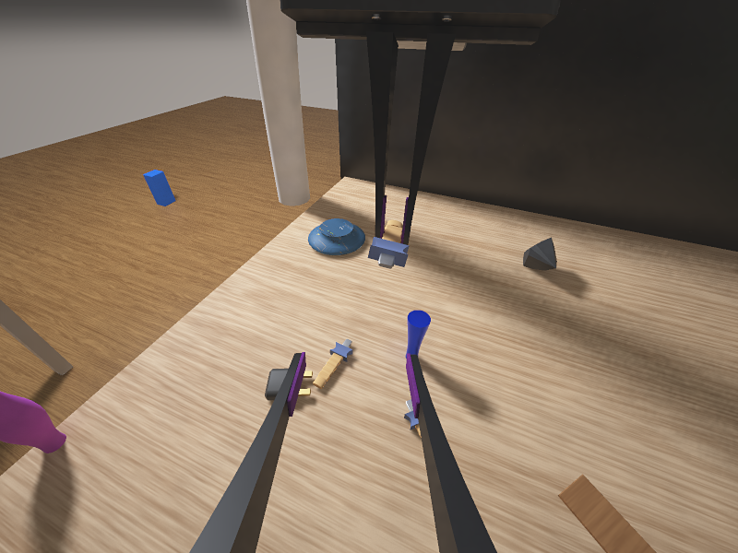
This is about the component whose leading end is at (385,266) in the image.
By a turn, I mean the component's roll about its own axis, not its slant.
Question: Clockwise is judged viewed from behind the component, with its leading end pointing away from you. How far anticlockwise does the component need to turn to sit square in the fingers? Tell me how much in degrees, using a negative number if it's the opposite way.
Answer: -9
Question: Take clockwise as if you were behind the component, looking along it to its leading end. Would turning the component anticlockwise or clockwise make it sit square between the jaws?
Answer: Clockwise
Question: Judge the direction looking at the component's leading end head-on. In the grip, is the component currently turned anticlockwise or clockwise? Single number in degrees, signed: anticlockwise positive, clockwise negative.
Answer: -9
